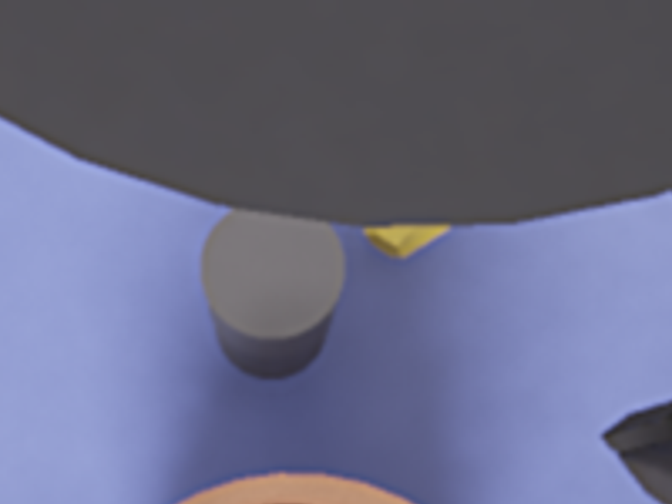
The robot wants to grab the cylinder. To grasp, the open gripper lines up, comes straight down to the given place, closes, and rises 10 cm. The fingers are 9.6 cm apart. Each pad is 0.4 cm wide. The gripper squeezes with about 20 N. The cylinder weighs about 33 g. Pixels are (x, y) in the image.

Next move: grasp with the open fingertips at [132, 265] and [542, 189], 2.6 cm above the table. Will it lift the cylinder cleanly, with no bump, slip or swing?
No.
